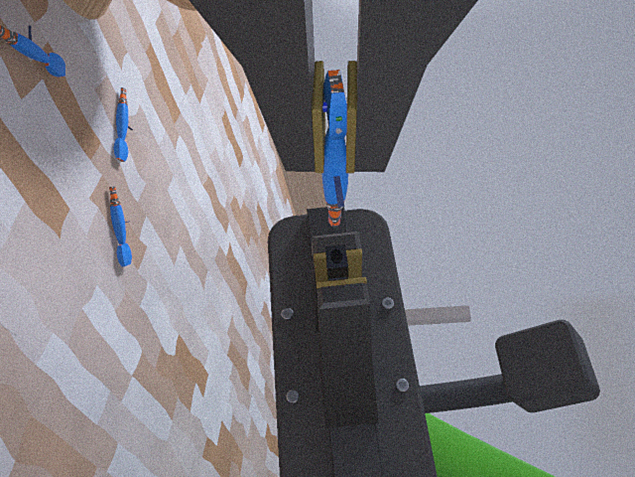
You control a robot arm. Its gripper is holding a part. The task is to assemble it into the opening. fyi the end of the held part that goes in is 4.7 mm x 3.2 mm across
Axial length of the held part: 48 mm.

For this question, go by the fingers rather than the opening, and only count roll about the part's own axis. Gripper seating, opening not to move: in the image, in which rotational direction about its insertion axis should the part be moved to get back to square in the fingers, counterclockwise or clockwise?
Clockwise
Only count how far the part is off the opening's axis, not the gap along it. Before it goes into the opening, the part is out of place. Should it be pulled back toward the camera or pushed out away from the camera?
Pulled back
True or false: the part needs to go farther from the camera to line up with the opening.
False
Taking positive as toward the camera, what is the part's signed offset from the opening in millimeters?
-4 mm
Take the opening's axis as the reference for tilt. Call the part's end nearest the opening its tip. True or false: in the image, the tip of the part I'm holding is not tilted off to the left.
False
